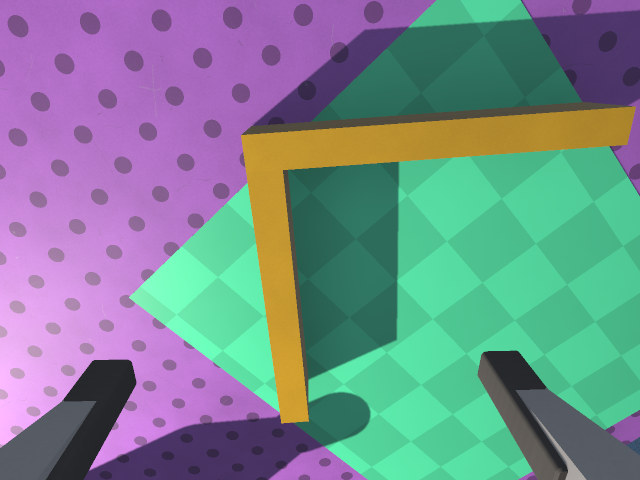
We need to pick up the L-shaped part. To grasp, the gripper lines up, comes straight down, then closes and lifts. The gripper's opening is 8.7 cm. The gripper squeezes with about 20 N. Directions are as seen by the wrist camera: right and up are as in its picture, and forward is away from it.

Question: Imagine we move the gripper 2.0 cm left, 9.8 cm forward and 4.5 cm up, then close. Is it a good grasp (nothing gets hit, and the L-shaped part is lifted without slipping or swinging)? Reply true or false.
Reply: true

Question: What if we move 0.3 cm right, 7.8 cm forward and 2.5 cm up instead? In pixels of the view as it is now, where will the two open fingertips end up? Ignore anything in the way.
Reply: (224, 257) and (416, 254)

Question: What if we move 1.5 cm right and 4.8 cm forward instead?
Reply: (235, 328) and (466, 323)
